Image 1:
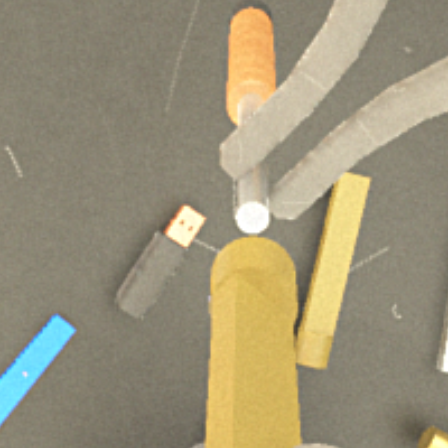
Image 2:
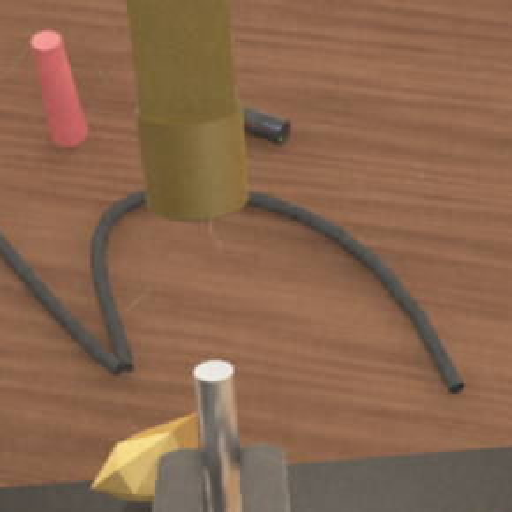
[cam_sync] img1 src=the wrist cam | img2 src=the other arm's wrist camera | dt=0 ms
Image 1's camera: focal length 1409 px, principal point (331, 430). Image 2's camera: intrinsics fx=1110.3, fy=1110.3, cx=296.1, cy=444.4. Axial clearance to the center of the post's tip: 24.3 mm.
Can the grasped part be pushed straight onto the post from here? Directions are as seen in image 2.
Yes. It's lined up and straight, so guide it straight on.
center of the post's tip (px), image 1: (252, 217)
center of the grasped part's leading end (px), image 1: (253, 275)
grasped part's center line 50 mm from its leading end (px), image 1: (254, 440)
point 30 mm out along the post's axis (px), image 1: (253, 290)
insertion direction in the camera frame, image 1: [-0.05, -0.48, 0.87]
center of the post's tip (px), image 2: (213, 370)
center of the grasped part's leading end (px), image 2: (197, 201)
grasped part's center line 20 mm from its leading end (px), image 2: (181, 33)
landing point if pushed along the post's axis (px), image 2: (213, 371)
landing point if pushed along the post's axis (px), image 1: (253, 217)
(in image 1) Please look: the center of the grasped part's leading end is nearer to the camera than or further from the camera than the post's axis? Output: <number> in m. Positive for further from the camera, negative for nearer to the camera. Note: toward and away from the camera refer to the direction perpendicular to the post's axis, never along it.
0.0000
